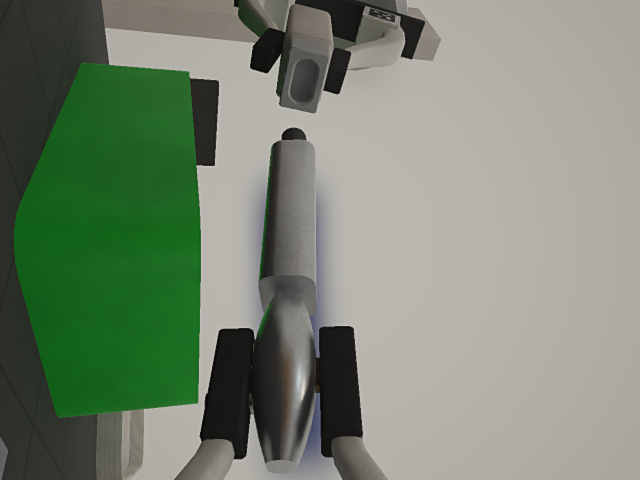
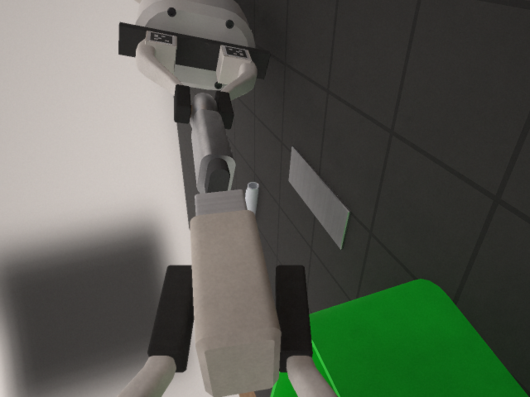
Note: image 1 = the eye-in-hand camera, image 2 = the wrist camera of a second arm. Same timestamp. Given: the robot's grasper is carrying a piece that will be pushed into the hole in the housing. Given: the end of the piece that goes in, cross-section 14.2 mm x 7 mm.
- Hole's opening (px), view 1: [303, 82]

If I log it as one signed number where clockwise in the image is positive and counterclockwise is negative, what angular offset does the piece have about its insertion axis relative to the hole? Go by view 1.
-14.3°
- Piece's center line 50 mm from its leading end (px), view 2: [206, 130]
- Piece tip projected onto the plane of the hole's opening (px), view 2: [225, 241]
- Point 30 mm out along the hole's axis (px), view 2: [213, 156]
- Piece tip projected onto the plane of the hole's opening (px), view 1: [296, 108]

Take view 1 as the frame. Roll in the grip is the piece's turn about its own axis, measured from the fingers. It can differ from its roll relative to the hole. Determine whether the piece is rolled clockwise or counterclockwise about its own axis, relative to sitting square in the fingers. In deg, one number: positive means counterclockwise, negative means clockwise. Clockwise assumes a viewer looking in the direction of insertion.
0.0

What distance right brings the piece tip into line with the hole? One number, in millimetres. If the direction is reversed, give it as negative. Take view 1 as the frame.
2.0

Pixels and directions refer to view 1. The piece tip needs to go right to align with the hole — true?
Yes

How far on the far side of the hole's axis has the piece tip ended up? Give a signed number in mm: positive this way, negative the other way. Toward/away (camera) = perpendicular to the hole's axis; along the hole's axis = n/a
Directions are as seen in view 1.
9.0

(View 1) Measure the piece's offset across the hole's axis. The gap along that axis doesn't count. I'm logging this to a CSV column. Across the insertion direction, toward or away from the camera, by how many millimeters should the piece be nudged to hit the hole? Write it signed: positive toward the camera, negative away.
9.0
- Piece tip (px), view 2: [218, 186]
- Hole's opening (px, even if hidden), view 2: [221, 218]

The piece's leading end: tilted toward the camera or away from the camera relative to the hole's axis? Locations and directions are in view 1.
Toward

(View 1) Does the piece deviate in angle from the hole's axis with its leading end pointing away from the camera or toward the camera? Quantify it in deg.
Toward, 8.7°
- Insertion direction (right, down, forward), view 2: [0.17, 0.65, -0.74]
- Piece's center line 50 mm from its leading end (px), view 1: [288, 288]
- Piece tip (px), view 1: [294, 146]
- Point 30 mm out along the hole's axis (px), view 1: [302, 126]
